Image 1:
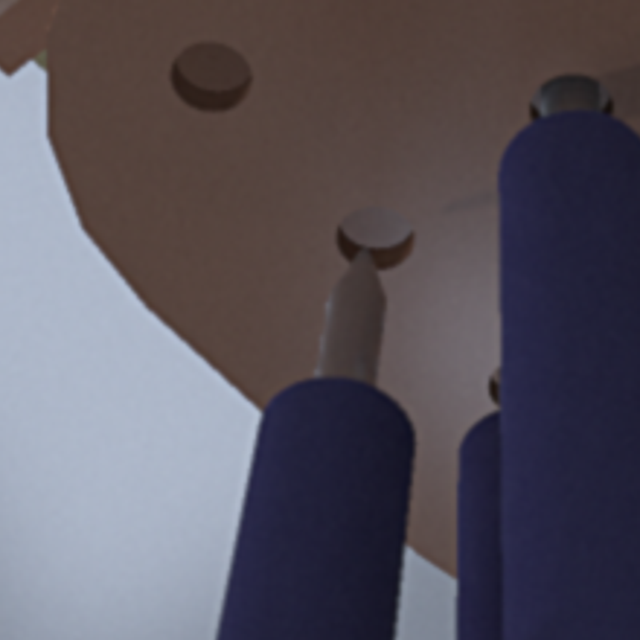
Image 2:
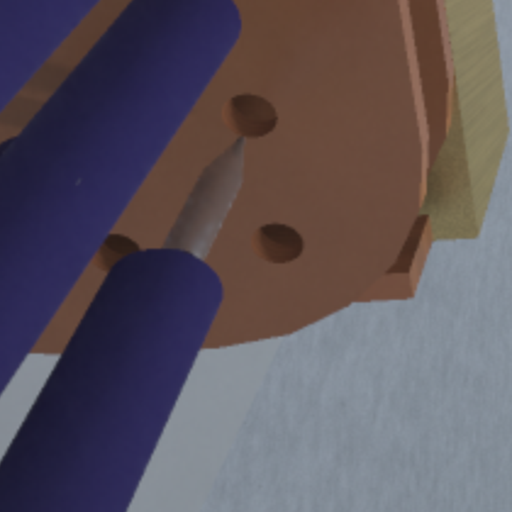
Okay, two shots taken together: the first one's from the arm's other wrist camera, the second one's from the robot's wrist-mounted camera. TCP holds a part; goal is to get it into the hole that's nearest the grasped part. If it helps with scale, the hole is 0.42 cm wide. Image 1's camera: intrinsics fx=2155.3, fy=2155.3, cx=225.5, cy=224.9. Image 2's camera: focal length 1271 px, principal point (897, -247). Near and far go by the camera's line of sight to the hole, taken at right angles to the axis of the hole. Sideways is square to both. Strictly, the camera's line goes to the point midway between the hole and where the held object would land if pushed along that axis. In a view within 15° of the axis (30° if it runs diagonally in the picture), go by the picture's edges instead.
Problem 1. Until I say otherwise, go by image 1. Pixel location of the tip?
(365, 251)
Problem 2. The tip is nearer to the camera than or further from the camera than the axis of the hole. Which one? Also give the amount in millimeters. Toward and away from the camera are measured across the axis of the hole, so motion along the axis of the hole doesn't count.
Nearer, 1 mm
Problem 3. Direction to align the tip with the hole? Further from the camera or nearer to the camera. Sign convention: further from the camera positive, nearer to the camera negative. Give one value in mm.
+1
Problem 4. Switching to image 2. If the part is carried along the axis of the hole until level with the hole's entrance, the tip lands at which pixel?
(250, 123)
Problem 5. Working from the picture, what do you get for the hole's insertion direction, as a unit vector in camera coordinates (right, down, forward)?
[-0.10, -0.37, 0.93]
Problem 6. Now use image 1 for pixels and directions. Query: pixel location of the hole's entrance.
(375, 239)
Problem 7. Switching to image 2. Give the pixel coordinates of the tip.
(241, 138)
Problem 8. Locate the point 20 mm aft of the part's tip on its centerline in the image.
(135, 346)
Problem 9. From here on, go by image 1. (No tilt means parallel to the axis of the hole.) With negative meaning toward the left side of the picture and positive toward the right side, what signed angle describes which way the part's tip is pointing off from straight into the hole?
+2.6°
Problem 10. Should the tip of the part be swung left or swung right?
It should be swung left.
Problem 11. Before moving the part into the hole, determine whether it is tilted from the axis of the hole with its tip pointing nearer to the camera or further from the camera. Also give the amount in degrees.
Further, 0.6 degrees
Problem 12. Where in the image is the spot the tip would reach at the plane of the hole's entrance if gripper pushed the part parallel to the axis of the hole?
(367, 230)
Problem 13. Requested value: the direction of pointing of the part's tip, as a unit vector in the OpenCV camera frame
[0.14, -0.56, 0.81]
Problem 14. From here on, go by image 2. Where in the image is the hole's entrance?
(249, 116)
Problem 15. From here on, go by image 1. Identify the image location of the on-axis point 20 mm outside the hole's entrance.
(358, 492)
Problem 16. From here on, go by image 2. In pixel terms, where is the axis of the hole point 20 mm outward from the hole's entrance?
(135, 307)
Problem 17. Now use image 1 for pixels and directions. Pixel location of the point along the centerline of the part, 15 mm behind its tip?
(337, 434)
